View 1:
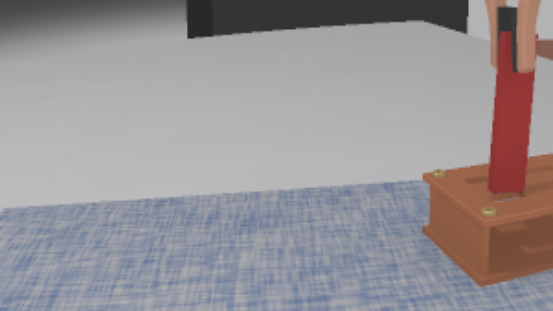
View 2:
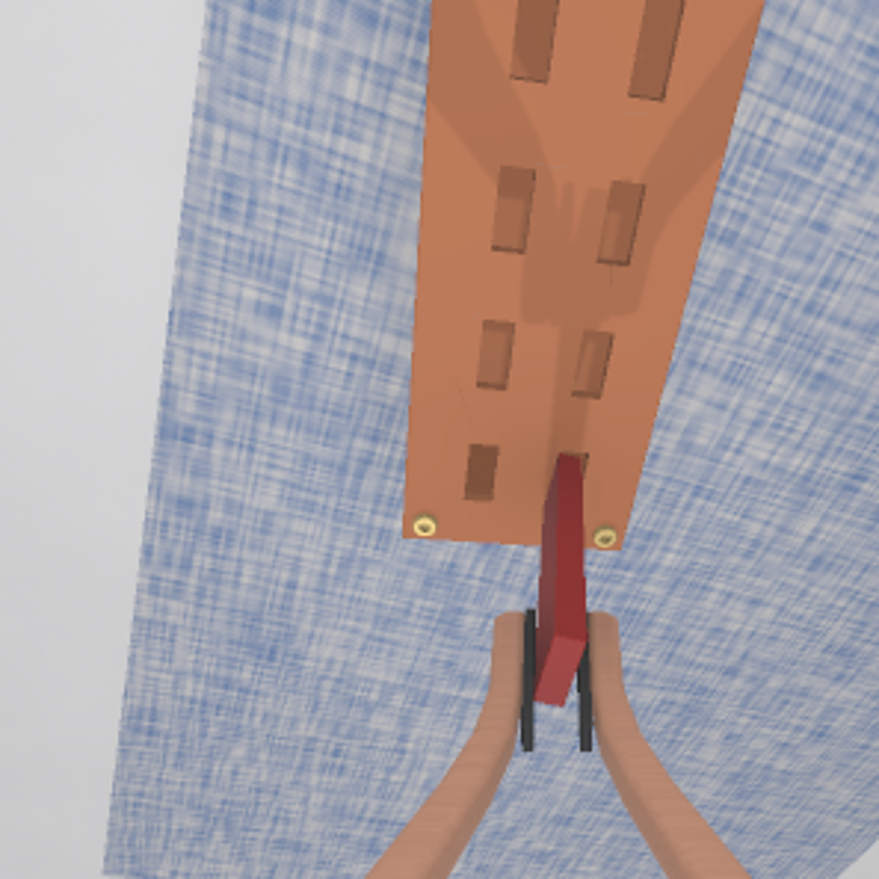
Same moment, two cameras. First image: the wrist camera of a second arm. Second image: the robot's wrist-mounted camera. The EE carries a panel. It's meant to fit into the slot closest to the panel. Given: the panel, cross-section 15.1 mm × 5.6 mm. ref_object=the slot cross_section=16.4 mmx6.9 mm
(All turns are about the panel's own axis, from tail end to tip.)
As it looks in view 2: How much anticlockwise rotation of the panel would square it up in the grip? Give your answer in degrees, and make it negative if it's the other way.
14
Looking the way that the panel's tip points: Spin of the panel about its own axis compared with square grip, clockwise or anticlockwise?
clockwise
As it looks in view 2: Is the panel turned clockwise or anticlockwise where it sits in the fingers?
clockwise
